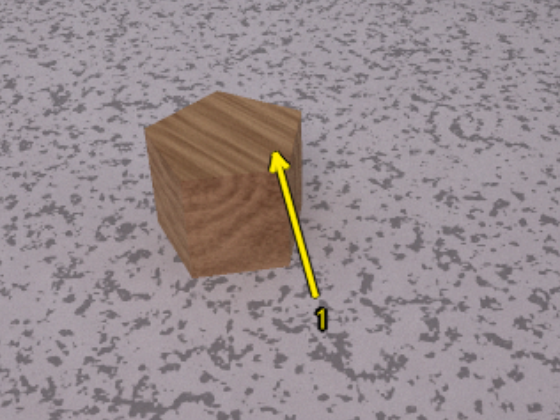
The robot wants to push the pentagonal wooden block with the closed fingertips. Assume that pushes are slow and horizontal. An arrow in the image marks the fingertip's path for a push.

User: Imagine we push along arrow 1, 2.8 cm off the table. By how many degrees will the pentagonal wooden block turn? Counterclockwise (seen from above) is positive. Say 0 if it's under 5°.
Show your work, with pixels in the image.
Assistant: The push goes from [315, 295] to [275, 154].
In the image, it goes mostly up.
The center of mass is at [229, 183]. Projected to the push's height, it's at [228, 169].
The push's line passes right of the center of mass.
Pushing up, right of the center of mass, turns it counterclockwise.
Answer: 45
